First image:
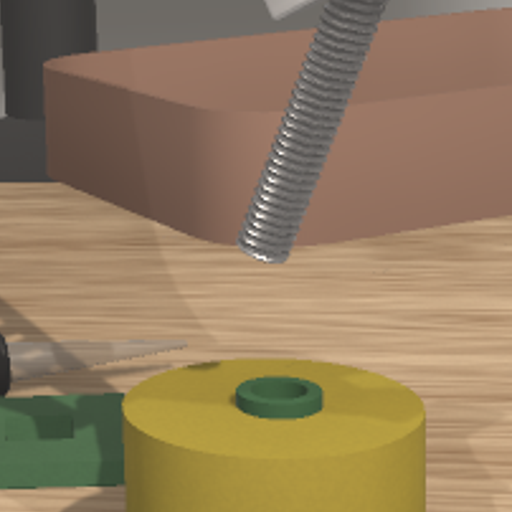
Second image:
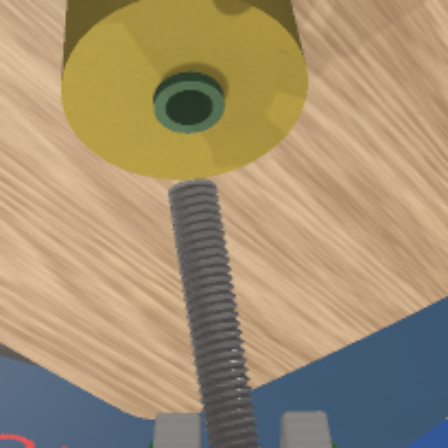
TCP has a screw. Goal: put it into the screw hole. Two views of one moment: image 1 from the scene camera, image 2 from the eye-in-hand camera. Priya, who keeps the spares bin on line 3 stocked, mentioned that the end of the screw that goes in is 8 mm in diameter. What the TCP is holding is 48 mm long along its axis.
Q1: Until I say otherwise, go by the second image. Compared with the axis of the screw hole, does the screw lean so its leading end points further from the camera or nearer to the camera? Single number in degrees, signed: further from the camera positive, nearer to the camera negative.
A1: -21
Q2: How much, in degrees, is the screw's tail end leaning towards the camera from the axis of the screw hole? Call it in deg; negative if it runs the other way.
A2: -21
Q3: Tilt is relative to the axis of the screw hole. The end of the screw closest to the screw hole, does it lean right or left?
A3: It leans left.
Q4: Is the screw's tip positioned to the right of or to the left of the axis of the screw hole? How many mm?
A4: 0.7 mm left
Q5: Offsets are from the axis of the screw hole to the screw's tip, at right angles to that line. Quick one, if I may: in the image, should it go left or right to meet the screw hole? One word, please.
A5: right
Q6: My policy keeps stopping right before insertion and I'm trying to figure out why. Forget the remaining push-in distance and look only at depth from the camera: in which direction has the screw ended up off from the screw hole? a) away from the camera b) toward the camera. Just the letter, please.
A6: b
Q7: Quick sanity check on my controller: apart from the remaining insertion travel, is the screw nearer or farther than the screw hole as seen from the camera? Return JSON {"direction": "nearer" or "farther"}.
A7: {"direction": "nearer"}
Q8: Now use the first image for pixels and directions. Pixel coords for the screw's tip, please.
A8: (261, 250)
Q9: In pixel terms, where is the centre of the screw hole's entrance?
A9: (279, 390)
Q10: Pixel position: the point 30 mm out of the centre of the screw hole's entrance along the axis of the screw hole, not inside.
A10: (275, 188)
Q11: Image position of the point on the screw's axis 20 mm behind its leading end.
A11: (308, 126)
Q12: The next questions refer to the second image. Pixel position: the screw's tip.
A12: (191, 188)
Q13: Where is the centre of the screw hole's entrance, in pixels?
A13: (189, 107)
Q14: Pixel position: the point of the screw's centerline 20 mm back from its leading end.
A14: (212, 313)
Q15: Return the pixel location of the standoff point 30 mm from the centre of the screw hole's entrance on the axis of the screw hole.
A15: (201, 243)
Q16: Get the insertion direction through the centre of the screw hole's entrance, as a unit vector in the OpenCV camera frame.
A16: [-0.07, -0.65, 0.75]
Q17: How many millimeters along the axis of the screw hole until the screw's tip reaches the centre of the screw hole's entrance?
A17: 20.7 mm
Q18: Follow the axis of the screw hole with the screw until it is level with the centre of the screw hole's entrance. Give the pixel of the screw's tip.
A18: (184, 98)
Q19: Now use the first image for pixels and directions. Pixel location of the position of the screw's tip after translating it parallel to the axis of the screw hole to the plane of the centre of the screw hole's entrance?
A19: (263, 388)
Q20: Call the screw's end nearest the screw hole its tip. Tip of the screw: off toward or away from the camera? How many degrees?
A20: Away, 9°
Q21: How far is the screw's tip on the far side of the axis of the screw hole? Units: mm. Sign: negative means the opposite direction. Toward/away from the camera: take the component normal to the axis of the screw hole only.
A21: 0.7
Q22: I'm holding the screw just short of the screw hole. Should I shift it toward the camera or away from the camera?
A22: I should shift it toward the camera.
